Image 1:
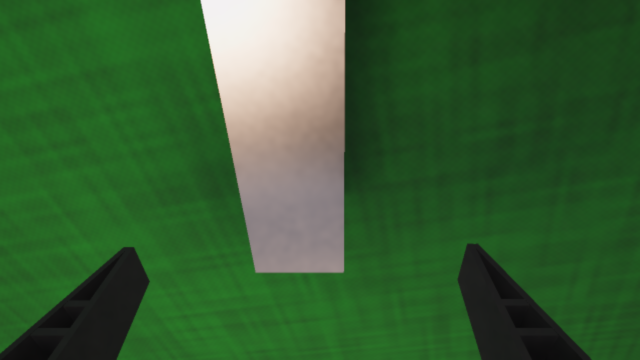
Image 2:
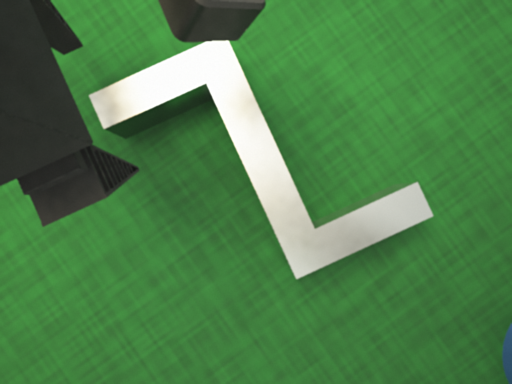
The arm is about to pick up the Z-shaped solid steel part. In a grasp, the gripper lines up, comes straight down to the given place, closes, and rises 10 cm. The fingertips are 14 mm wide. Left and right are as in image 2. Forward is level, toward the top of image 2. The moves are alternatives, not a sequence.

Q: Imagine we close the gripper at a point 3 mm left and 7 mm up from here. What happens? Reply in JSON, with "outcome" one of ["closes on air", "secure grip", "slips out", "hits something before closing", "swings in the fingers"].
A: {"outcome": "closes on air"}

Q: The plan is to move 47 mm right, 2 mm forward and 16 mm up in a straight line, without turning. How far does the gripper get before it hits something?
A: All the way

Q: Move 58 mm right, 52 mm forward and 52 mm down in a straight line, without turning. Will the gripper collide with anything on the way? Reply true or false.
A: true

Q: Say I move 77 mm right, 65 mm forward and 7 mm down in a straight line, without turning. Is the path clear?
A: No.
